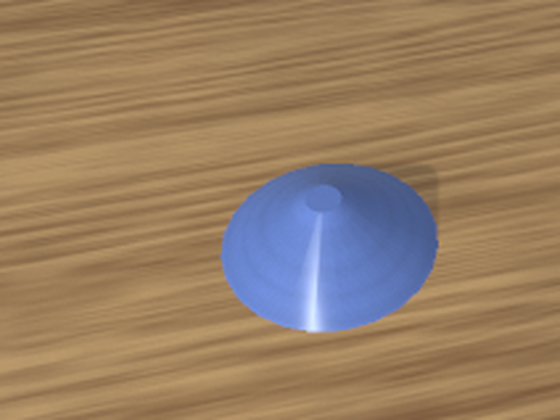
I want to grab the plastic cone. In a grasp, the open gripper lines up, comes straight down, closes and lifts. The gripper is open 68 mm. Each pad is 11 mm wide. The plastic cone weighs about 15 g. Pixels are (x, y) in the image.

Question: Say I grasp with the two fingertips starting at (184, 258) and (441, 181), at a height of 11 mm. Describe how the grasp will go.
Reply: It slips out of the fingers as they lift.
